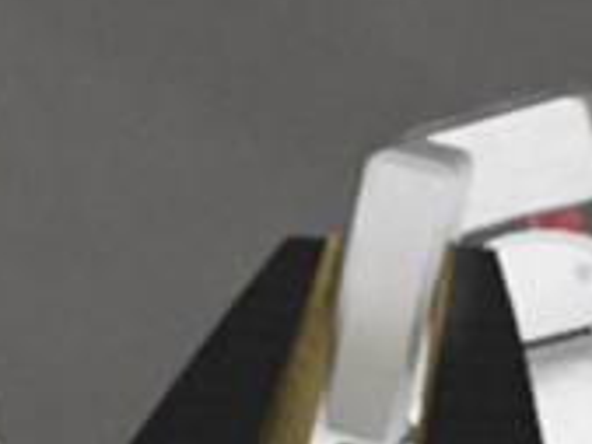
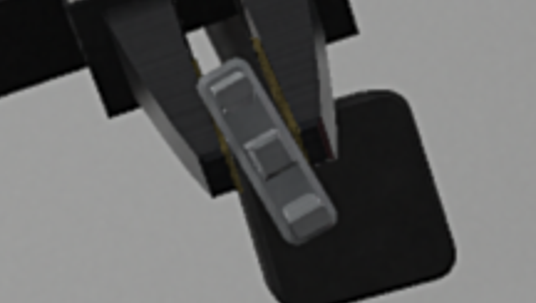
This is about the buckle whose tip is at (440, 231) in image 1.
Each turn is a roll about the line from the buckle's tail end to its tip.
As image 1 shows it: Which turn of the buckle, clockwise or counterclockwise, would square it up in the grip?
counterclockwise
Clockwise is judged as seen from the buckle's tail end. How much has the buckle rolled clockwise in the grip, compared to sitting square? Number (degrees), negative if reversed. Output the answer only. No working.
11
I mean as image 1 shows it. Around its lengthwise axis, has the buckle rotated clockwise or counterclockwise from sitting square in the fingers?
clockwise
